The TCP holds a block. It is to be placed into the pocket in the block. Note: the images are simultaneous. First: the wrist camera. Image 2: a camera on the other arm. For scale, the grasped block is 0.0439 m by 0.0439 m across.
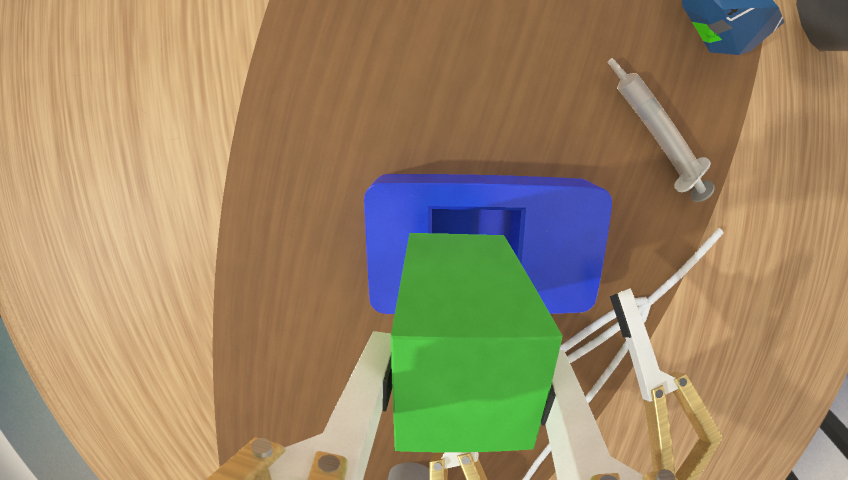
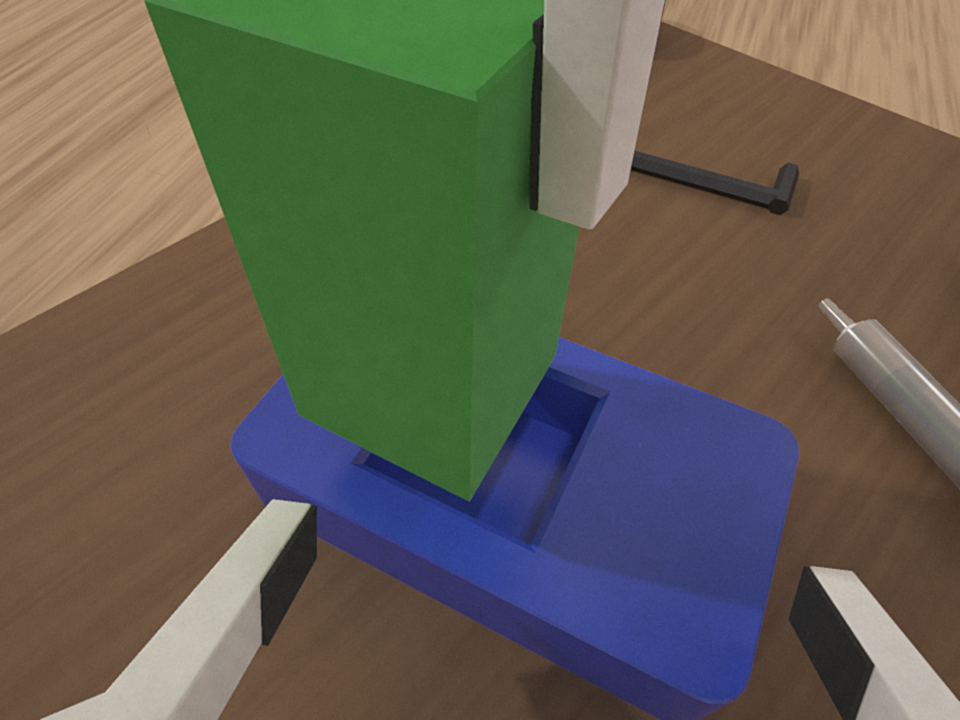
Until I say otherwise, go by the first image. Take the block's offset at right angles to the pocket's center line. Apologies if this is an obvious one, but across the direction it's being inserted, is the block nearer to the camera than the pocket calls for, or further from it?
further
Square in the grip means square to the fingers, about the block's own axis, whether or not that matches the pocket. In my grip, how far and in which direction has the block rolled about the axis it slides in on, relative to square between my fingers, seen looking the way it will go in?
4° counterclockwise
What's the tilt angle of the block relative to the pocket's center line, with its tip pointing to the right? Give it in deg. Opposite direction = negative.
-1
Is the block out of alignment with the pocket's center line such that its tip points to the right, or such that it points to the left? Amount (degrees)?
Left, 1°
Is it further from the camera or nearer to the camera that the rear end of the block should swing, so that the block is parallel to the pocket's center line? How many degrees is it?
Further, 1°
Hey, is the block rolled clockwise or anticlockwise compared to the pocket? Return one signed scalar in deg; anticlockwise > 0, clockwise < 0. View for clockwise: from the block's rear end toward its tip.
-1
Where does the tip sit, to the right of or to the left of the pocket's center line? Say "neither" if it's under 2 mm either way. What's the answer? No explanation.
Left
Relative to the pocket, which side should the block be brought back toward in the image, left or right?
Right
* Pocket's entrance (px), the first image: [475, 253]
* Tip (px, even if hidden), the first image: [454, 277]
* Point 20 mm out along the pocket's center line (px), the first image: [479, 268]
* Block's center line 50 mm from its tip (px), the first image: [462, 332]
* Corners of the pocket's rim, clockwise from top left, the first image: [431, 210], [522, 211], [514, 292], [431, 292]
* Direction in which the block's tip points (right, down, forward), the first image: [0.01, -0.31, 0.95]
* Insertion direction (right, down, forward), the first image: [0.02, -0.33, 0.95]
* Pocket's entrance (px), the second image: [486, 425]
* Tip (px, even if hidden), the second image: [432, 385]
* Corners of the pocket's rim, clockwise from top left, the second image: [450, 333], [601, 393], [531, 541], [361, 460]
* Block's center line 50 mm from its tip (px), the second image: [421, 216]
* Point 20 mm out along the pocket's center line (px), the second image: [487, 380]
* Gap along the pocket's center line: 0.0175 m
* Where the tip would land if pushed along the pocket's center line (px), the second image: [436, 425]
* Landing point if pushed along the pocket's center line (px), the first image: [453, 263]
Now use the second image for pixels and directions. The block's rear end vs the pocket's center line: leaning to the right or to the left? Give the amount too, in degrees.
Right, 1°
